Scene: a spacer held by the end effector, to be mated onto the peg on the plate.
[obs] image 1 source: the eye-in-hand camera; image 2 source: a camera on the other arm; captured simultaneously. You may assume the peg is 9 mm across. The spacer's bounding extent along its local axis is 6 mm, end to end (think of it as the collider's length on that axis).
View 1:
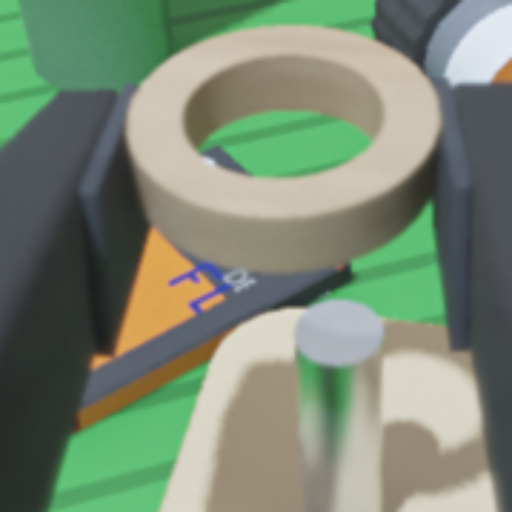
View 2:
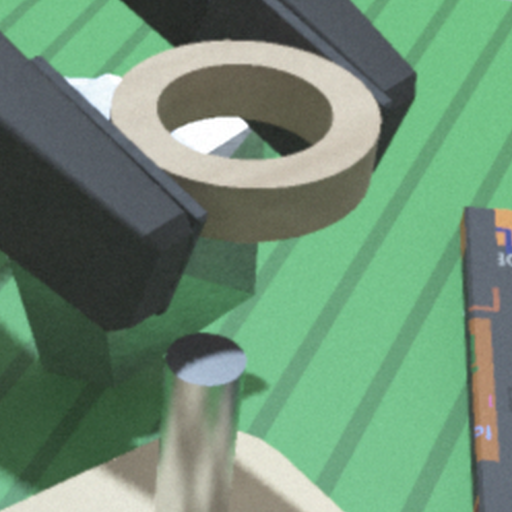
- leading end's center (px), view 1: (286, 170)
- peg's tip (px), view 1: (338, 332)
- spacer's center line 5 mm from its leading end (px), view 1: (283, 126)
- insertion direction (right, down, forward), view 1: [0.03, 0.75, 0.66]
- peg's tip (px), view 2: (205, 358)
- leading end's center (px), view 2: (238, 165)
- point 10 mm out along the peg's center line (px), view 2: (213, 286)
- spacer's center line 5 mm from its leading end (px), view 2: (243, 122)
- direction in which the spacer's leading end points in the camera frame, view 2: [-0.01, 0.68, 0.73]
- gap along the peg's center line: 22.4 mm
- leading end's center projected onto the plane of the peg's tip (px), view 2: (220, 335)
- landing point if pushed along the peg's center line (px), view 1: (296, 344)
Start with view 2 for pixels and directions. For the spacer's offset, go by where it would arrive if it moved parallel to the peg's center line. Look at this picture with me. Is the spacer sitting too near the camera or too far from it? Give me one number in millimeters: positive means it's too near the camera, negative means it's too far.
-4.3 mm
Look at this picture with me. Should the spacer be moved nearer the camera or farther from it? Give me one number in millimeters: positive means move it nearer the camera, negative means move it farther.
+4.3 mm
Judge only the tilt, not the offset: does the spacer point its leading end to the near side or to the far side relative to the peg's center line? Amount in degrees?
0°
